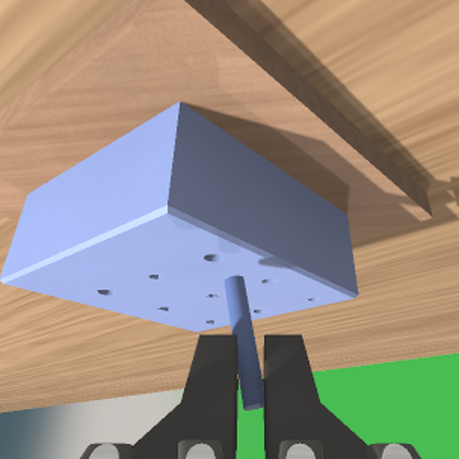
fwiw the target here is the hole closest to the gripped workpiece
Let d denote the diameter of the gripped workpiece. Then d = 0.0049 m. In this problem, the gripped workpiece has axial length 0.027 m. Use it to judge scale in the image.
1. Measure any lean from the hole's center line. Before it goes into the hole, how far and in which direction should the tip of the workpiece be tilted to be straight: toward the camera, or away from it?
6° toward the camera
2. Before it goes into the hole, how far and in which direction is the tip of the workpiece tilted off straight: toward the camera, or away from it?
6° away from the camera
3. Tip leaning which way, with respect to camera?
Away from the camera.
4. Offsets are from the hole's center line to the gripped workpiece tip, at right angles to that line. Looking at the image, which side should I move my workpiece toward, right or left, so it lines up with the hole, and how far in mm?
Left, 5.3 mm
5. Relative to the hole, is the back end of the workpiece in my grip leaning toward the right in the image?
Yes
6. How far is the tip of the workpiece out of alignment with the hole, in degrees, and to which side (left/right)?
10 degrees, left
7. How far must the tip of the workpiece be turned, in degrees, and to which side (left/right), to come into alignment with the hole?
10 degrees, right
